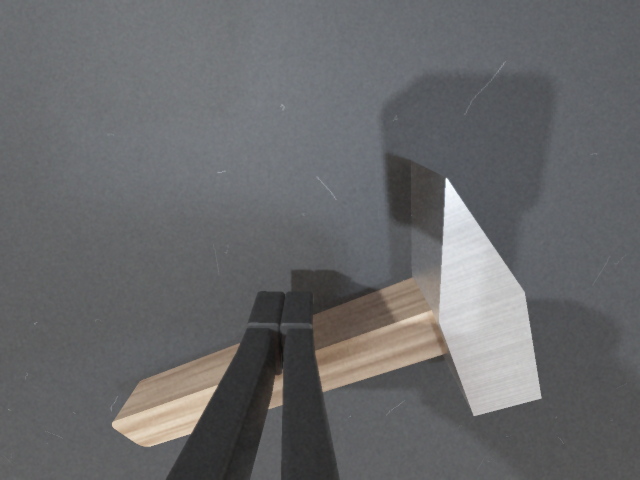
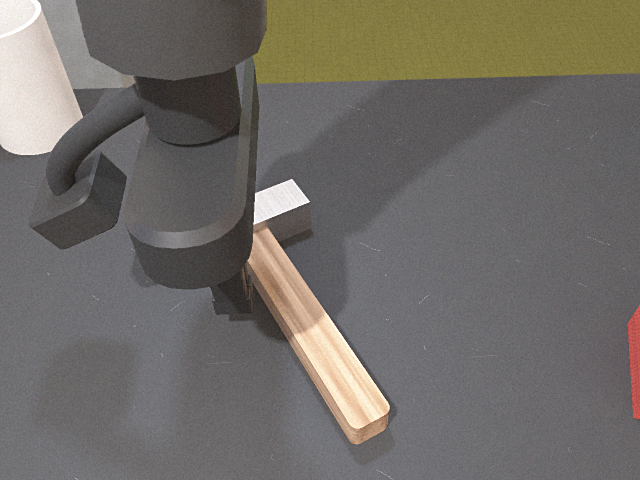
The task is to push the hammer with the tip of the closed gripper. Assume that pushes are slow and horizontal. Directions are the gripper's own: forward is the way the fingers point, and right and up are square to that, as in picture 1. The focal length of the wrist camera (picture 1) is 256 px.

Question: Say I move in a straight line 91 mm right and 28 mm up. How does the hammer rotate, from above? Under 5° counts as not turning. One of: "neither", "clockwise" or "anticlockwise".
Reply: clockwise

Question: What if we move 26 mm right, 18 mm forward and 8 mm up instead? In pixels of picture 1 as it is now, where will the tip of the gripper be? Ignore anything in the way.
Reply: [355, 270]
